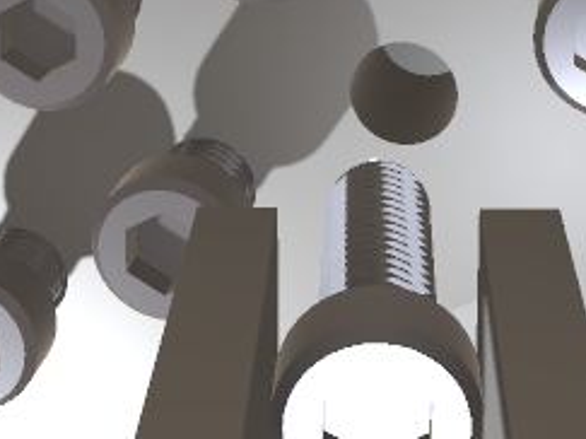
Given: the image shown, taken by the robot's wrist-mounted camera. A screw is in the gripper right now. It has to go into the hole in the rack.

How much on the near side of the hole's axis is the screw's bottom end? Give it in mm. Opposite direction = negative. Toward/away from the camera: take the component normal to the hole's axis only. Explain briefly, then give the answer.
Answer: Leading end at [378, 207], hole at [403, 93]
Gap along the axis ≈ 10.4 mm
Pushed straight in, it lands at [402, 136]
Its miss has a component of 40.7 px to the far side
Scale that way ≈ 14.78 px/mm
Offset = 40.7 / 14.78 = 2.8 mm
=> -2.8
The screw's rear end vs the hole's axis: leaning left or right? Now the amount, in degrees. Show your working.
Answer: Leading end at [378, 207]
20 mm back along its center line: [377, 401]
If it were straight, that would be at [313, 400]
The difference has a component of 60.7 px right
At about 22.71 px/mm, that's 60.7 / 22.71 = 2.7 mm
Its rear end leans asin(2.7 / 20) = 8° that way, so its leading end points left
=> 8° right
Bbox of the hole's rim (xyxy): [350, 42, 457, 144]
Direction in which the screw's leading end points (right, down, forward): [0.00, -0.22, 0.98]
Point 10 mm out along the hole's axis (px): [381, 156]
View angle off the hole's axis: 22°
